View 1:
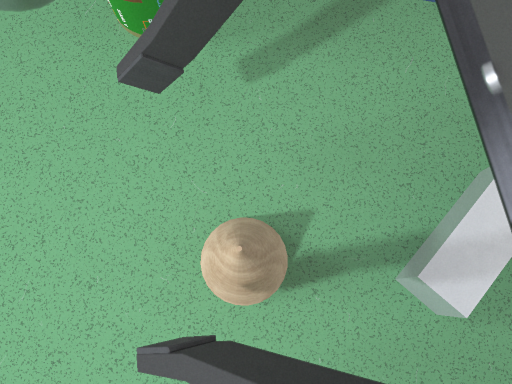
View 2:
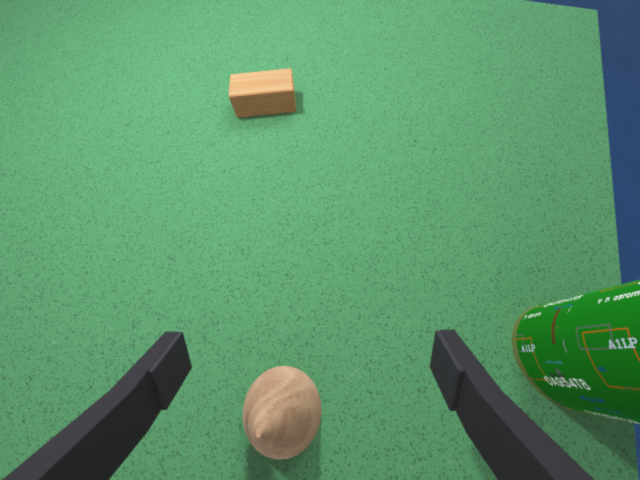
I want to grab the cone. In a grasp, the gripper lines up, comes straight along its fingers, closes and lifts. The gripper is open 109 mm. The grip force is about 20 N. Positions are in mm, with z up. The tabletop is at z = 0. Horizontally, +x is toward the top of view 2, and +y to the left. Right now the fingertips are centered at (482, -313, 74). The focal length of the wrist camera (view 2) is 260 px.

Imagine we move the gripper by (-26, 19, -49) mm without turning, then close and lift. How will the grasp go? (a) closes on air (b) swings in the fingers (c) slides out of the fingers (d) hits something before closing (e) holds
e

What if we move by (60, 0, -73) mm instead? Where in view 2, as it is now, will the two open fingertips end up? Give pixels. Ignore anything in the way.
(249, 271) and (385, 269)

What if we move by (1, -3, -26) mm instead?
(217, 348) and (419, 348)

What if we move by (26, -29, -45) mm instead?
(275, 308) and (446, 307)
